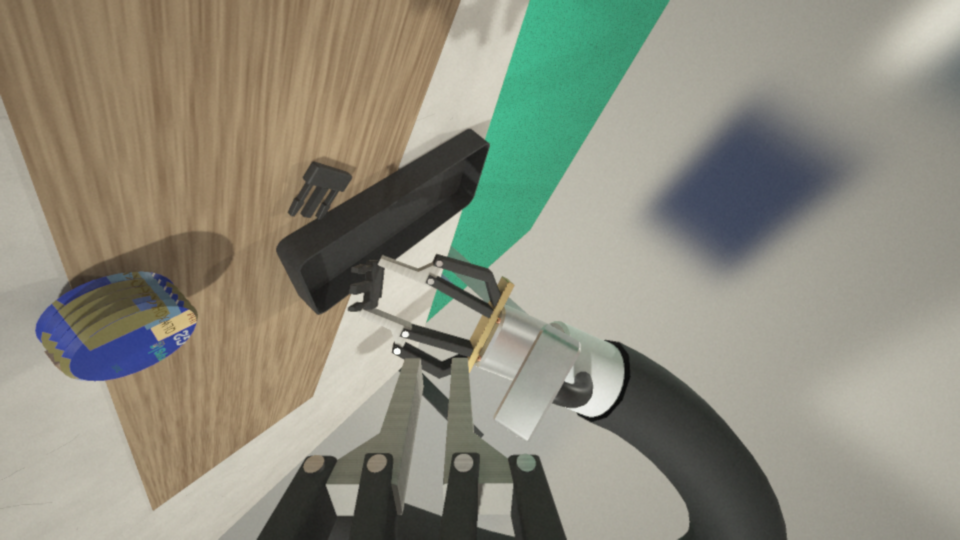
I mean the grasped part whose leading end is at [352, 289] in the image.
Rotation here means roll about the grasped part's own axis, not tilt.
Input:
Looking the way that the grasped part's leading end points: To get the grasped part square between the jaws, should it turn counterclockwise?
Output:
Yes
